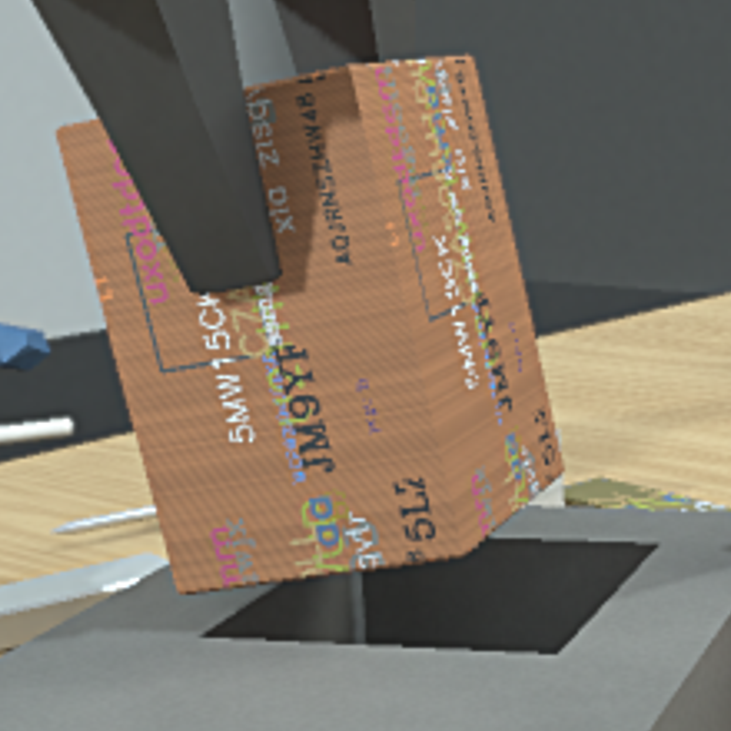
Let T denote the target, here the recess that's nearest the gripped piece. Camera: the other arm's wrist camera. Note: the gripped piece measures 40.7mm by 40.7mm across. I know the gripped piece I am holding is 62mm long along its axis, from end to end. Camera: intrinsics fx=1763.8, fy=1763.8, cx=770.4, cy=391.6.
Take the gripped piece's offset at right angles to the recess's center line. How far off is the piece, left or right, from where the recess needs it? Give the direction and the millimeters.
8 mm left
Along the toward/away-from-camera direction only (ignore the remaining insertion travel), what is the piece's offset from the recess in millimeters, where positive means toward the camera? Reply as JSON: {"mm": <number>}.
{"mm": -5}
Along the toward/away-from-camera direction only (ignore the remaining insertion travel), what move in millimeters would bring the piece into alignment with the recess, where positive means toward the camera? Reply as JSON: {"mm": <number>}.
{"mm": 5}
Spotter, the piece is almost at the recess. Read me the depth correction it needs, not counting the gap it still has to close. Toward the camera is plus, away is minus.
+5 mm
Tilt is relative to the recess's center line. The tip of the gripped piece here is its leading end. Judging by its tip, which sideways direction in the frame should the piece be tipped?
Left
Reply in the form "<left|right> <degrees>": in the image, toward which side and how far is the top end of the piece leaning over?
left 9
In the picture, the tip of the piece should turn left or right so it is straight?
left
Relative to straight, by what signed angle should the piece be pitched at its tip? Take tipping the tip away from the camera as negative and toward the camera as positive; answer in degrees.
-3°
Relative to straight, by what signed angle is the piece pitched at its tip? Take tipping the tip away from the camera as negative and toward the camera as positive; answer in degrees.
+3°
